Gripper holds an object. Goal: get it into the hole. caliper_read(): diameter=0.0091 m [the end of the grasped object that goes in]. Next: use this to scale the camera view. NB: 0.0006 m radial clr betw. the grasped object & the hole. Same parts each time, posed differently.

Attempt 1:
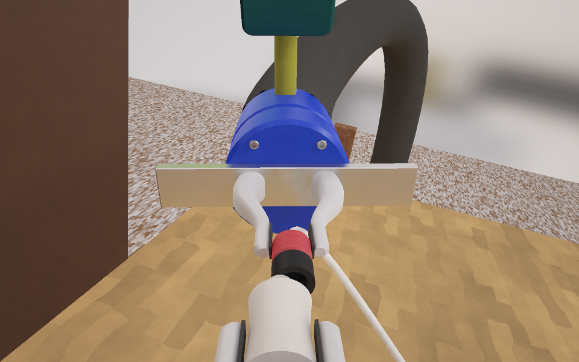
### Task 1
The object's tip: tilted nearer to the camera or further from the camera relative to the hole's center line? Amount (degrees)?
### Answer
0.0°
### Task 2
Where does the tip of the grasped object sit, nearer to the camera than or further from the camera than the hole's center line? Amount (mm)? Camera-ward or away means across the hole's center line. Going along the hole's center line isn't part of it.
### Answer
0 mm
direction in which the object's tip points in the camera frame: [-0.02, -0.43, 0.90]
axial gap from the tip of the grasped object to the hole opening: 0 mm

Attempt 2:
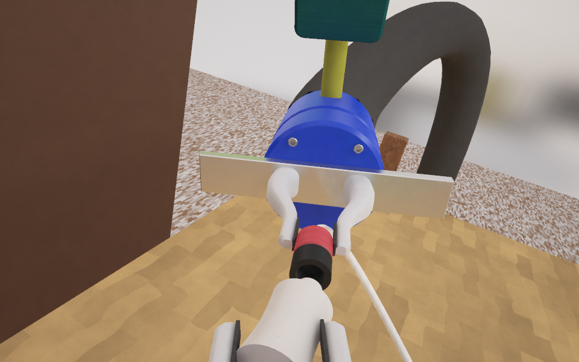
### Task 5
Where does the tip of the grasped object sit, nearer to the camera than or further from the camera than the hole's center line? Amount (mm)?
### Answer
1 mm nearer
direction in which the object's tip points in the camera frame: [0.35, -0.39, 0.85]
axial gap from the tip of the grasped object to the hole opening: 8 mm

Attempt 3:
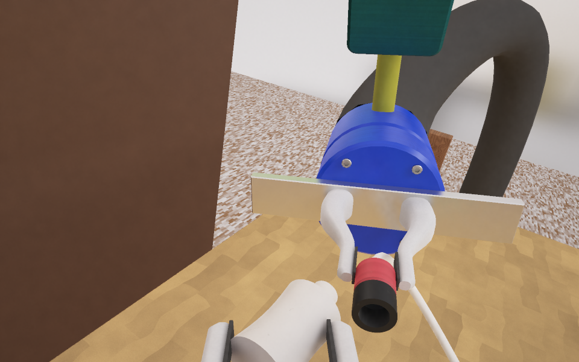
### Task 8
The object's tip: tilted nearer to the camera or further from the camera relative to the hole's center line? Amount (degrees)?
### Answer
0.7° nearer
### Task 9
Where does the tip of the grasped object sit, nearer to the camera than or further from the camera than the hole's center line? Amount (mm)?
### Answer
9 mm nearer
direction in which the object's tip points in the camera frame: [0.59, -0.36, 0.73]
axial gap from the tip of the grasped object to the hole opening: 2 mm

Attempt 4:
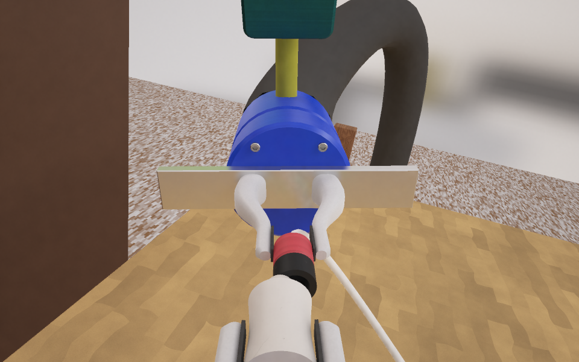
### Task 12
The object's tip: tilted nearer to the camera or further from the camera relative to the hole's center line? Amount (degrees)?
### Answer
0.0°
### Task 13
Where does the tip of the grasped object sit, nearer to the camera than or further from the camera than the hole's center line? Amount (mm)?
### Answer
1 mm nearer
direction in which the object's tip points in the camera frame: [-0.02, -0.43, 0.90]
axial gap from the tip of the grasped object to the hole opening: 0 mm

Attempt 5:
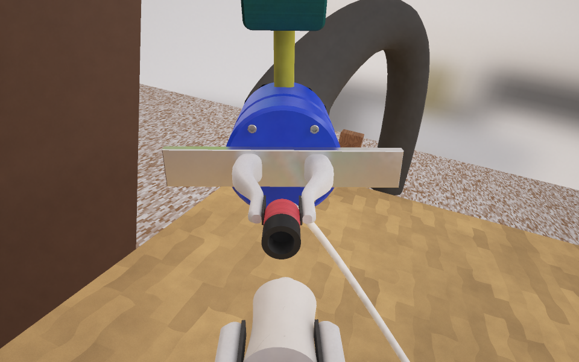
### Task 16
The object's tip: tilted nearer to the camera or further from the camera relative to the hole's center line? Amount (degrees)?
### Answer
1.7° further
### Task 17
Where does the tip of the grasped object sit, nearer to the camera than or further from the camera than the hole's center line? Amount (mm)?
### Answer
5 mm further
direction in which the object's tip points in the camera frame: [0.04, -0.38, 0.92]
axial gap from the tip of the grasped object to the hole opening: 19 mm

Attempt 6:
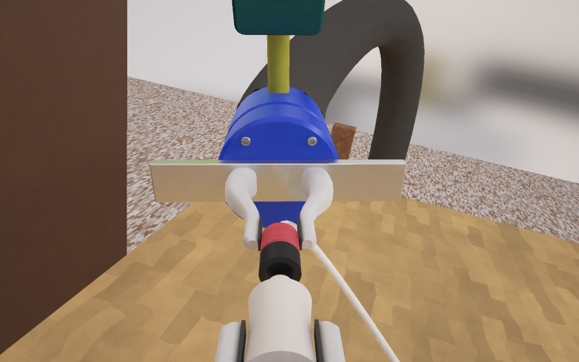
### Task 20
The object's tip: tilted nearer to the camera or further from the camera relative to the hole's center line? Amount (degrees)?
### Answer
0.0°
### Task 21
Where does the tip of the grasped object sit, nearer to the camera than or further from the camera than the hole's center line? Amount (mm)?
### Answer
0 mm
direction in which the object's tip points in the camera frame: [-0.02, -0.43, 0.90]
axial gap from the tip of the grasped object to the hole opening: 5 mm

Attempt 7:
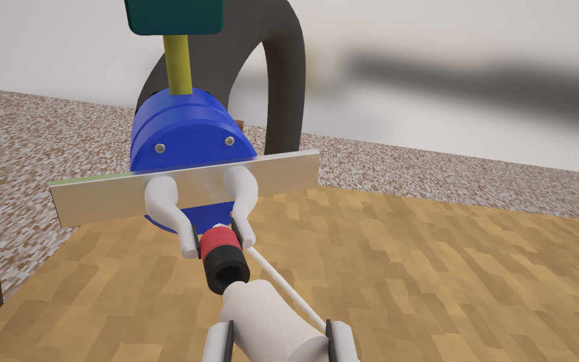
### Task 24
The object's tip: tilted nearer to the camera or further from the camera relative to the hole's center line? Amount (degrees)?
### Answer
4.0° nearer
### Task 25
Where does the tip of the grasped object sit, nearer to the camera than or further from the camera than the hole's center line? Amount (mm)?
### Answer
1 mm nearer
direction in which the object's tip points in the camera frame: [-0.62, -0.36, 0.70]
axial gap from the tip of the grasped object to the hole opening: 9 mm

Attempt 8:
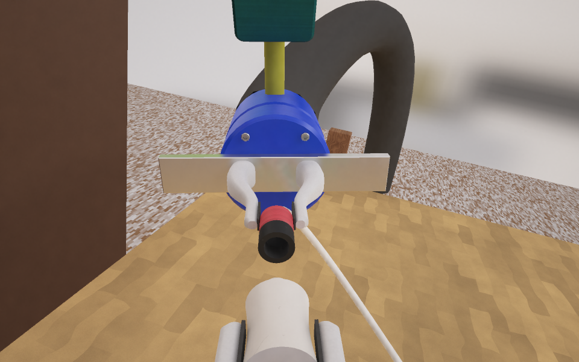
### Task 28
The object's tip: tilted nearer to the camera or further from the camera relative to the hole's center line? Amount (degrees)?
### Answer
2.5° further
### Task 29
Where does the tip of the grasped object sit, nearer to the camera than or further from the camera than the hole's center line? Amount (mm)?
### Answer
2 mm nearer
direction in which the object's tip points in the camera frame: [-0.06, -0.38, 0.92]
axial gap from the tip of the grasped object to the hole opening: 27 mm
